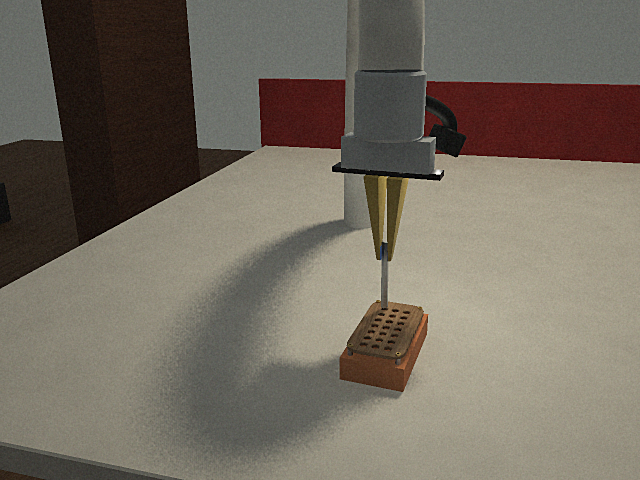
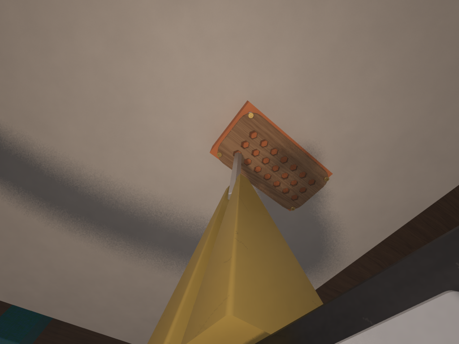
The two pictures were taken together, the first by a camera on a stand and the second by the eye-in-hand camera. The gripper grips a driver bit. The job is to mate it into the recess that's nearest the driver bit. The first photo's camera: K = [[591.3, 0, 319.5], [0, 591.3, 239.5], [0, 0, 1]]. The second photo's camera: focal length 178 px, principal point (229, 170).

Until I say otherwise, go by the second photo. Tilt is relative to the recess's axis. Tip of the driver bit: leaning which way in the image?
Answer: Right
